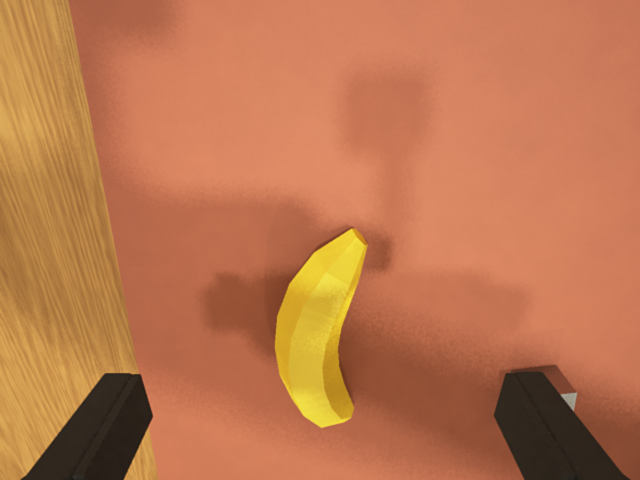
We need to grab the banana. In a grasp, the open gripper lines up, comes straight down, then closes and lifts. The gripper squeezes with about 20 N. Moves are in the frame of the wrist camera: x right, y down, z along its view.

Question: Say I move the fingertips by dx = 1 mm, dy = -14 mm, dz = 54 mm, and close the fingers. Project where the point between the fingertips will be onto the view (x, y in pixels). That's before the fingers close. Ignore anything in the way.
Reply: (324, 310)

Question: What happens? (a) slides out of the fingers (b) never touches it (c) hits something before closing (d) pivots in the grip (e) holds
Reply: a
